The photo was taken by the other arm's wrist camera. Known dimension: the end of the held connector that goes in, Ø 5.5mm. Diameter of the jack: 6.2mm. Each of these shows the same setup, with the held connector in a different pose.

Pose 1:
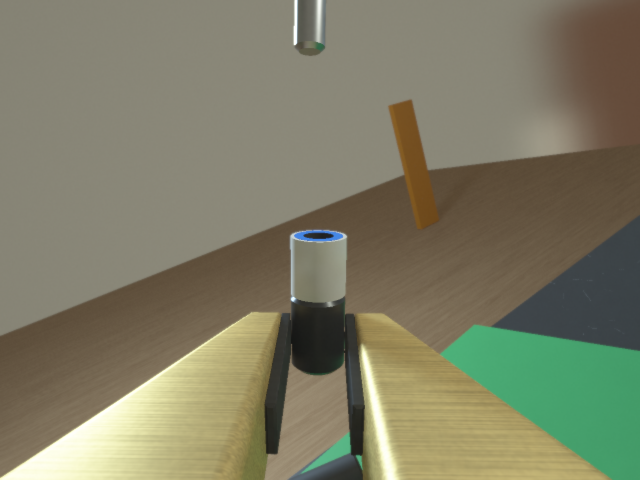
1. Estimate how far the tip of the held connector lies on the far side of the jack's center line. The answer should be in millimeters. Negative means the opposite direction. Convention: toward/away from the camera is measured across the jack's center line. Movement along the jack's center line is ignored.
-2.8
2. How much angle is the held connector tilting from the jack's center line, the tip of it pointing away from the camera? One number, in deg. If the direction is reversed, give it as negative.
-11
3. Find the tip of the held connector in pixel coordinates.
(309, 51)
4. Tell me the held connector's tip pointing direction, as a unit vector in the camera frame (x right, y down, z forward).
[-0.02, 1.00, 0.03]
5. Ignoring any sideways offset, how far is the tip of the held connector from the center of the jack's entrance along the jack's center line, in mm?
34.1 mm

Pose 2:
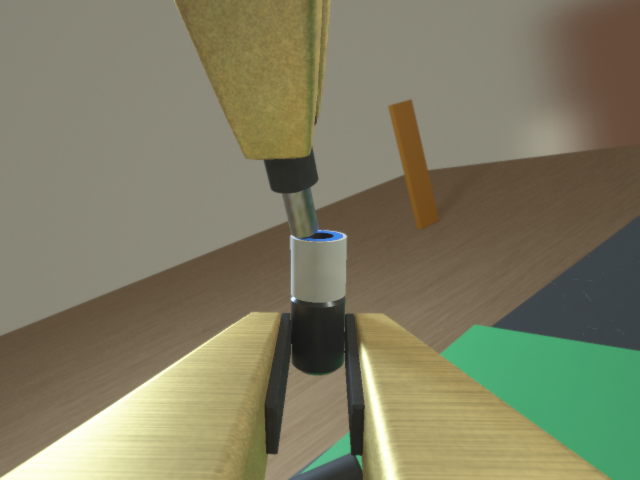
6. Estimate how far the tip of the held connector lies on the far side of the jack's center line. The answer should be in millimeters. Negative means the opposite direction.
-2.1
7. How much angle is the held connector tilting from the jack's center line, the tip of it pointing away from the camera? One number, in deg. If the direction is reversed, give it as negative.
17
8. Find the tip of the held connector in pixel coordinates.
(305, 234)
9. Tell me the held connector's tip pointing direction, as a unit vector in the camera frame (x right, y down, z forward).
[0.17, 0.85, 0.50]
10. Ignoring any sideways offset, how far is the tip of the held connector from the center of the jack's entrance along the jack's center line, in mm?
0.8 mm
